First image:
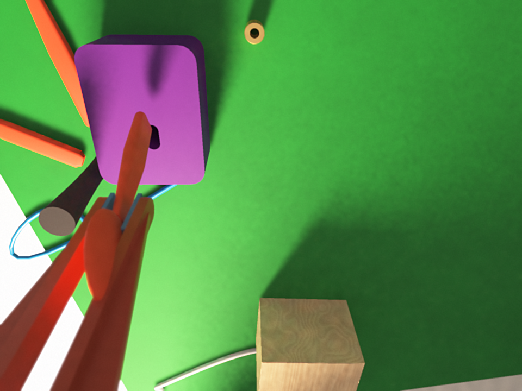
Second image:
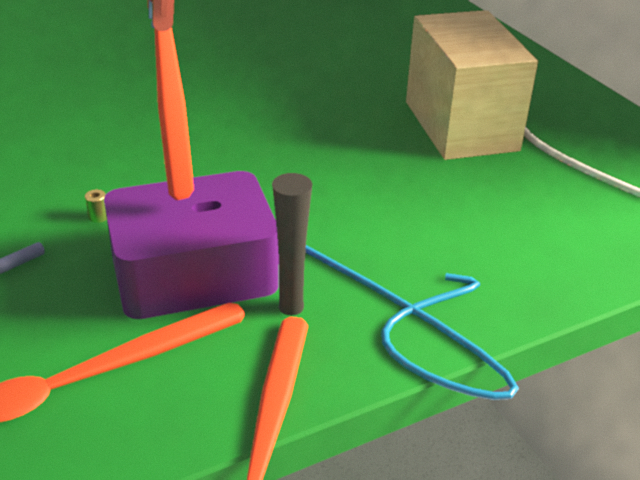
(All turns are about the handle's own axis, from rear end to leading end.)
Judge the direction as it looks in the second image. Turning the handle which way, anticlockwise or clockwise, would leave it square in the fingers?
Clockwise
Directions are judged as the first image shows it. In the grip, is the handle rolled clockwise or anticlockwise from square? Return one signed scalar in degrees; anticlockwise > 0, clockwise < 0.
14
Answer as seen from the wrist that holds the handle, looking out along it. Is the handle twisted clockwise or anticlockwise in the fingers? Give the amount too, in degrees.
14° anticlockwise
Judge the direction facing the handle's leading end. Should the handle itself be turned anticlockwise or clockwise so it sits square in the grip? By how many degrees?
14° anticlockwise
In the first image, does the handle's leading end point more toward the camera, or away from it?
Away
